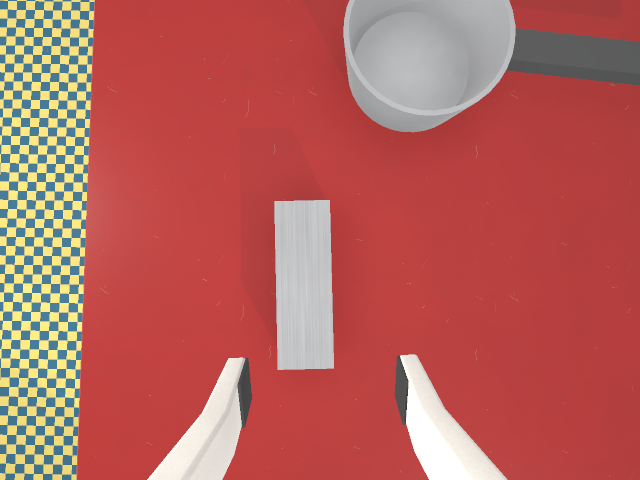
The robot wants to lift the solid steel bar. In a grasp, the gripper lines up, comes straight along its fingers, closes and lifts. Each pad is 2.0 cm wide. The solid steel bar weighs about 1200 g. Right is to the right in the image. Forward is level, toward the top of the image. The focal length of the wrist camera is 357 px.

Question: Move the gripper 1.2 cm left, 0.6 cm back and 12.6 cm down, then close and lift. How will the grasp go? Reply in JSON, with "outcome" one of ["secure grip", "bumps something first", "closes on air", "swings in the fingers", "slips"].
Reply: {"outcome": "swings in the fingers"}

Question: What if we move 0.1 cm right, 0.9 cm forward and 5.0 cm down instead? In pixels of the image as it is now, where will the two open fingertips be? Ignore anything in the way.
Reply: [270, 330] and [378, 328]

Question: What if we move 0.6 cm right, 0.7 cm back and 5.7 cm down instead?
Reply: [279, 356] and [385, 354]
